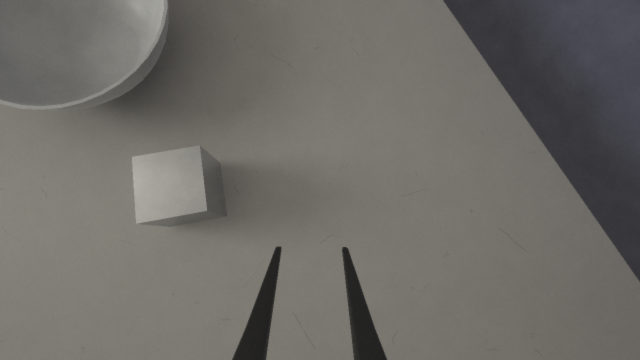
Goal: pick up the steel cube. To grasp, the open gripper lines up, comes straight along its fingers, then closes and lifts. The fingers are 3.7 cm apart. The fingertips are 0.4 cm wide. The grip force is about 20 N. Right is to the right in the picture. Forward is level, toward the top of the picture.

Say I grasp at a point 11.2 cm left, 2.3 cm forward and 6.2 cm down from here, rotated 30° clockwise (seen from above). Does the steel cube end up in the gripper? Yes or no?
No
